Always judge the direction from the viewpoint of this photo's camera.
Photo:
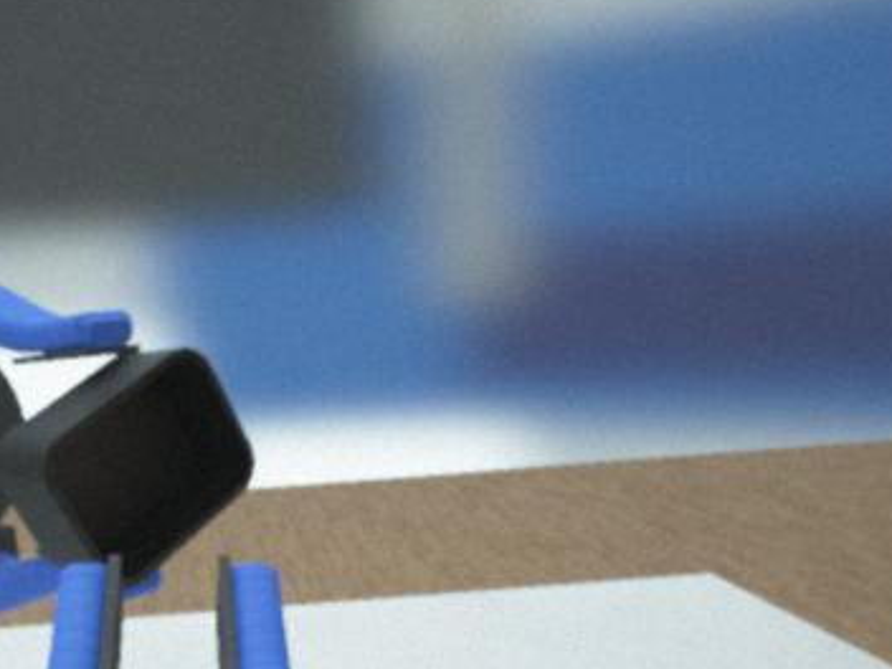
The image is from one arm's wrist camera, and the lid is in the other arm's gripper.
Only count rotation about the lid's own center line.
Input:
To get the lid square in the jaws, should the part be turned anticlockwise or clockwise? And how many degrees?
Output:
clockwise, 25.4°
